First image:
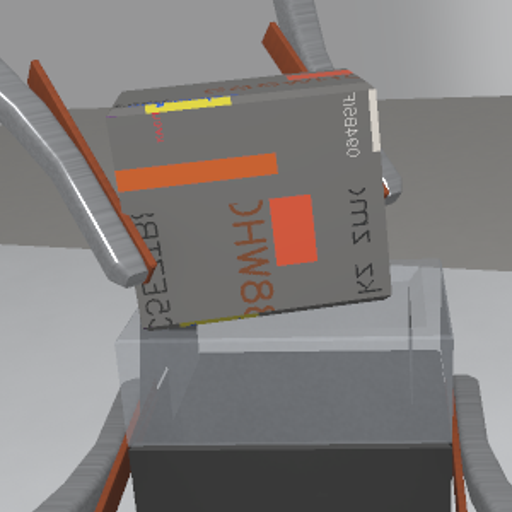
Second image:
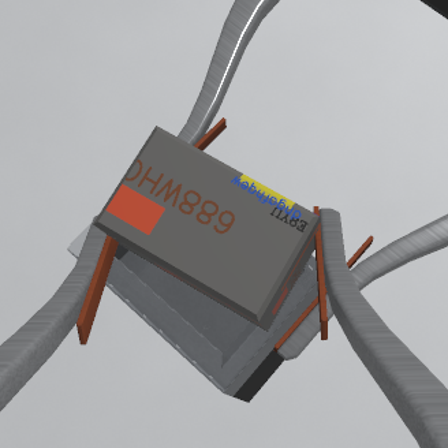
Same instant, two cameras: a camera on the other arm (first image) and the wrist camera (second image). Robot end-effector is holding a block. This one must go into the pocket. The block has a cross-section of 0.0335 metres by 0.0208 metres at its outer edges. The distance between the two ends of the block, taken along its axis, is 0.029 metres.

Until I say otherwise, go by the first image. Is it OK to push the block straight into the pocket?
No. Swing the block's rear end 3° to the right and 2° nearer to the camera, pivoting on its leading end. Twist it 11° clockwise, as seen from its rear end. Shift the block 4.3 mm to the right and 5.0 mm further from the camera. Then slide it straight in.
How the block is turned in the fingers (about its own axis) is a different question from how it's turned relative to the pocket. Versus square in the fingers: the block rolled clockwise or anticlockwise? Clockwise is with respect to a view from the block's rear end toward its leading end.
clockwise
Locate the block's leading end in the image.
x=264, y=293
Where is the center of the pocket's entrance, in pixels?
x=293, y=295
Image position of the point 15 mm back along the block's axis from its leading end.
x=251, y=191
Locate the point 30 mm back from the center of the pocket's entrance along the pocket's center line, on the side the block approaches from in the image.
x=283, y=92
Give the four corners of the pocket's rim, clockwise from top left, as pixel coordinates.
x=191, y=272, x=408, y=269, x=412, y=321, x=162, y=324
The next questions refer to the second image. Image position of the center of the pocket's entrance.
x=195, y=258
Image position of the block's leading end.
x=223, y=247
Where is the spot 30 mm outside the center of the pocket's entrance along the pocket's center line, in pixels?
x=165, y=221
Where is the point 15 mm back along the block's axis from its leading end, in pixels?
x=214, y=234
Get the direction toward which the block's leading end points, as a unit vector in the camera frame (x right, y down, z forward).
[0.04, 0.26, 0.97]
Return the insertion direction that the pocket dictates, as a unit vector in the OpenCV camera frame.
[0.07, 0.32, 0.95]
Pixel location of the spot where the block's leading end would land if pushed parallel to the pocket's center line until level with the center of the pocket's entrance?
x=224, y=249
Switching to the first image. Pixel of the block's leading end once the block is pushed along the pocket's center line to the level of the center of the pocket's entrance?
x=265, y=308
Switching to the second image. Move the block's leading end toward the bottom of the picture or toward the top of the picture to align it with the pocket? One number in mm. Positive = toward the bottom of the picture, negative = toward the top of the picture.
+1.7
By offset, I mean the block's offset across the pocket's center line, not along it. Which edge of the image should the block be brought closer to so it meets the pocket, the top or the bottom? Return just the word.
bottom
